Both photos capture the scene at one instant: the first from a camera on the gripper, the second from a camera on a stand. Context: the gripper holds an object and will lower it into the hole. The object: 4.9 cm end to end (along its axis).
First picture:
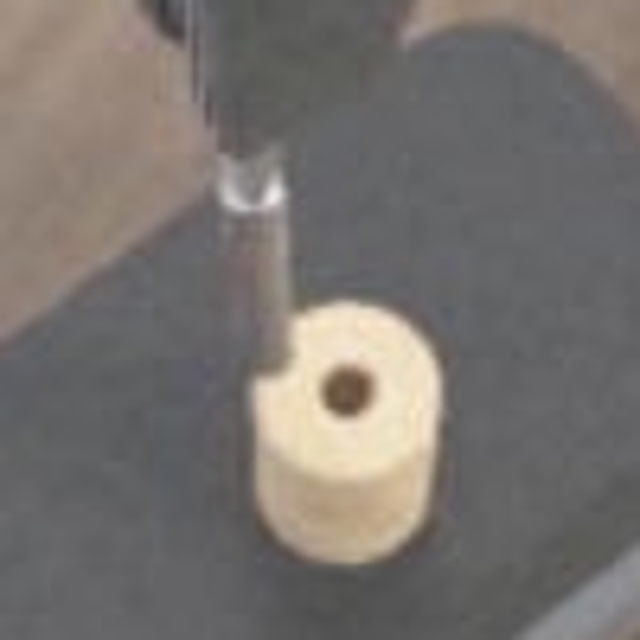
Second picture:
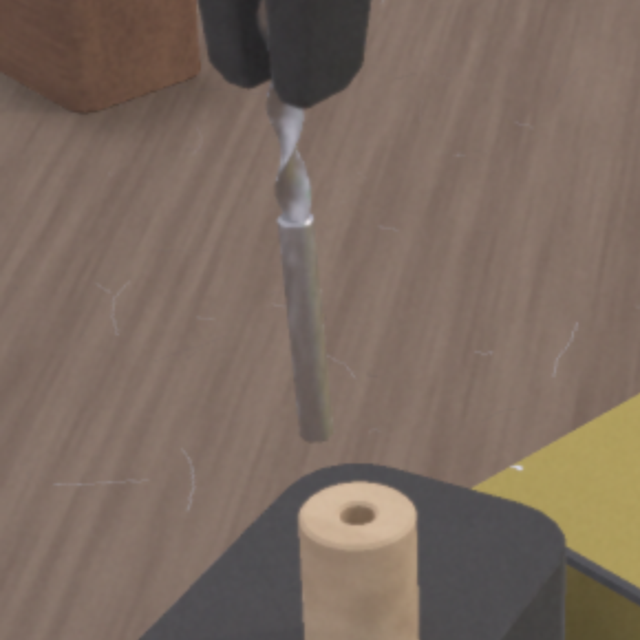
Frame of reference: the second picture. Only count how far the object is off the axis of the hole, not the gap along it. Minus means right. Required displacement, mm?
-3 mm

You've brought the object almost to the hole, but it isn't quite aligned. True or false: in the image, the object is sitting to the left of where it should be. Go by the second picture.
True

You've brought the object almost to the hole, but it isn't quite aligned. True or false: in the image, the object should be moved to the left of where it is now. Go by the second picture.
False

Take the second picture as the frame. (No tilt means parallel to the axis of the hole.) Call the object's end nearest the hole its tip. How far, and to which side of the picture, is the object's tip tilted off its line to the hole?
3° to the right

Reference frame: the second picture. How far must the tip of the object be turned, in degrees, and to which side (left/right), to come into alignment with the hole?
3 degrees, left

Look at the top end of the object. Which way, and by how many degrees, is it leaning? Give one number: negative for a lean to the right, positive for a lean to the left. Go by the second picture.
+3°

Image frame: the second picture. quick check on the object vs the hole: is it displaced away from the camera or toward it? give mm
toward the camera, 4 mm

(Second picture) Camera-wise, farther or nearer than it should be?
Nearer

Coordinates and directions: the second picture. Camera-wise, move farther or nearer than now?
Farther
